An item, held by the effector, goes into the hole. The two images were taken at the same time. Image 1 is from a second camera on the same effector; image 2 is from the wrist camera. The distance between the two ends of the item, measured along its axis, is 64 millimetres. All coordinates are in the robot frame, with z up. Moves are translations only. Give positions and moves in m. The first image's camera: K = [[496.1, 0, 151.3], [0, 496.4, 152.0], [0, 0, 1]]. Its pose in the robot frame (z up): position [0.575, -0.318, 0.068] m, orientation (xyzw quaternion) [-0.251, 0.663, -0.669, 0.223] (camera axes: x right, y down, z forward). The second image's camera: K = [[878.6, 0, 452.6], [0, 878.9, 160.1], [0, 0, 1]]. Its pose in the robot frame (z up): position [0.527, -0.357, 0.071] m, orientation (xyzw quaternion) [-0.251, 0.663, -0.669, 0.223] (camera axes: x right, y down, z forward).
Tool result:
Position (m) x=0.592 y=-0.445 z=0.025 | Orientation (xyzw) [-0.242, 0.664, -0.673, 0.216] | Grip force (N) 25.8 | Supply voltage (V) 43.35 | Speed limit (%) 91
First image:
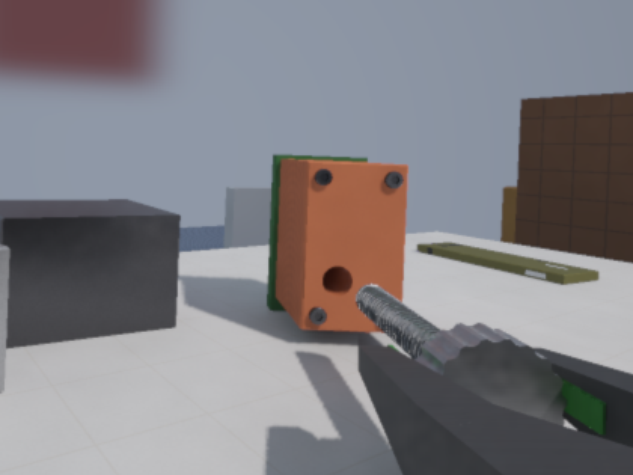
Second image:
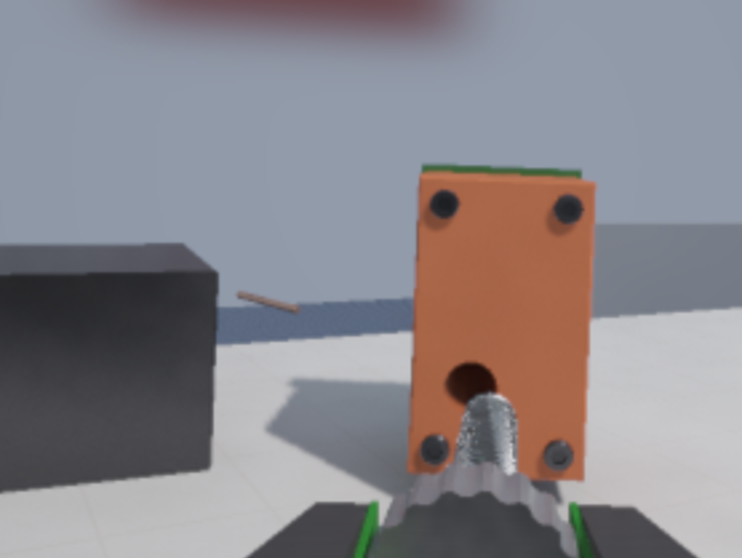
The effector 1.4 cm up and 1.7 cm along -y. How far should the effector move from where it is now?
x=0.000 y=-0.017 z=0.014
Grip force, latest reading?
25.8 N
